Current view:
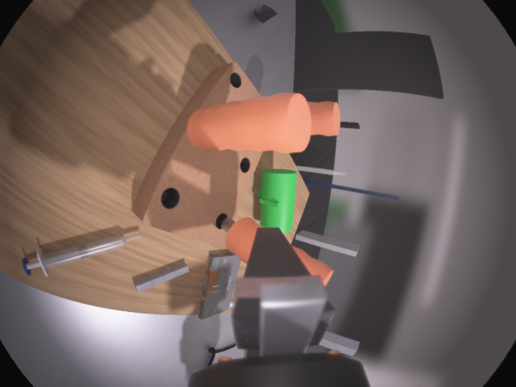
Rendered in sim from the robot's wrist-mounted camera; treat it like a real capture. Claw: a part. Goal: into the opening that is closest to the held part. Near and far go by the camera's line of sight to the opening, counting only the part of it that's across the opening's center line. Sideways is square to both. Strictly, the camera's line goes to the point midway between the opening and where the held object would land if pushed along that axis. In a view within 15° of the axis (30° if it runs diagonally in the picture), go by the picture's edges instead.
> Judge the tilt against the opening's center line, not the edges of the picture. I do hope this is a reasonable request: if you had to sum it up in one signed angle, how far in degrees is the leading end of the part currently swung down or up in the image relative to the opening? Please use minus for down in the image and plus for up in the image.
+12°

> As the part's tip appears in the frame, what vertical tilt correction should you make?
Tip tilted down

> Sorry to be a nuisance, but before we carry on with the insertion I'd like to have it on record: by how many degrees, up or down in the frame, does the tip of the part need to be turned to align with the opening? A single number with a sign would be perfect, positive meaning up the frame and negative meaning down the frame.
-12°
